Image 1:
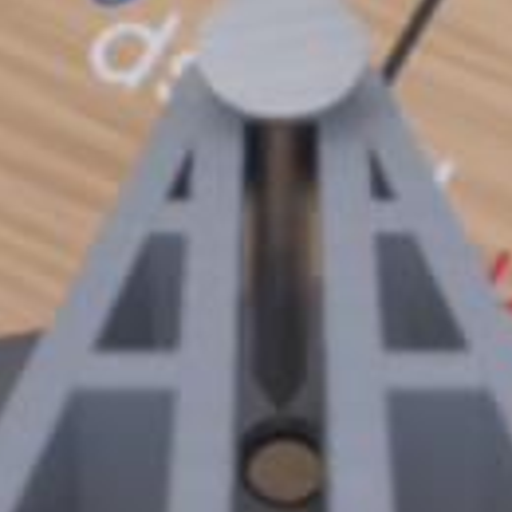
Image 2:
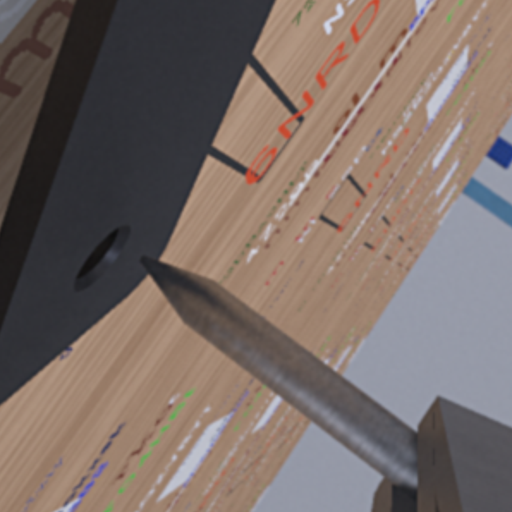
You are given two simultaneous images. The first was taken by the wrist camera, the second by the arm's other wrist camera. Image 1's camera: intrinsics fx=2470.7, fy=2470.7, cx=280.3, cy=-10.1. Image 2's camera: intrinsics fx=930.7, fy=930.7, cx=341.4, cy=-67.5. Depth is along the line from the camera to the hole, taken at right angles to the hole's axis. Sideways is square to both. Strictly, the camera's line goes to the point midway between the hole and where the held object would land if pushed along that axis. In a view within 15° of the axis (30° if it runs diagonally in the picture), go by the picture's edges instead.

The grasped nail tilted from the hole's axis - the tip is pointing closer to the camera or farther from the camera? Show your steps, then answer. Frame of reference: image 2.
If it were straight, the grasped nail would be seen about 75° from end-on
It's seen about 78° from end-on
Its rear end leans 78 - 75 = 3° farther from the camera, so its tip points closer to the camera
Answer: Closer

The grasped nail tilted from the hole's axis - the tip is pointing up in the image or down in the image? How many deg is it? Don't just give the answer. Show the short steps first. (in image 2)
Tip at (141, 258)
20 mm back along its center line: (323, 395)
If it were straight, that would be at (318, 404)
The difference has a component of 10.1 px up in the image
At about 12.75 px/mm, that's 10.1 / 12.75 = 0.8 mm
Its rear end leans asin(0.8 / 20) = 2° that way, so its tip points down in the image
Answer: 2° down

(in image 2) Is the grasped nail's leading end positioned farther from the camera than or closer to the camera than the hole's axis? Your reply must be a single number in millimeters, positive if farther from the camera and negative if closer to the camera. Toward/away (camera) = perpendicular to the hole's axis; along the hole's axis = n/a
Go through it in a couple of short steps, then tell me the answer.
Image 2: tip at (141, 258), hole at (102, 257)
Image 1: tip at (280, 408), hole at (285, 460)
Let g be the gap along the axis, d the offset away from image 2's camera, and s the offset downward in image 2
s ≈ -2.0 mm
In image 2 it looks 2.7 mm out along the axis: 0.96 g + 0.29 d = 2.7
In image 1 it looks 3.6 mm out along the axis: 0.4 g + 0.74 d - 0.55 s = 3.6
Solving: g = 2.1 mm, d = 2.2 mm
Answer: 2.2

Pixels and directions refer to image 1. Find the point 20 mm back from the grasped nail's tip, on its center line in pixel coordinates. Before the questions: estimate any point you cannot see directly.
(280, 257)

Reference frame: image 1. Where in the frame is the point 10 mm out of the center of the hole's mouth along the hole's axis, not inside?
(285, 399)

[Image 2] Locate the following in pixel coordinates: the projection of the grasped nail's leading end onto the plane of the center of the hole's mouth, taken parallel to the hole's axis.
(123, 243)

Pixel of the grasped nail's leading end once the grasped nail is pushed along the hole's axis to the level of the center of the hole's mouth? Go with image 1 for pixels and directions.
(280, 421)

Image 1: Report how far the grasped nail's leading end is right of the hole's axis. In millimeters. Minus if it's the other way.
-0.3
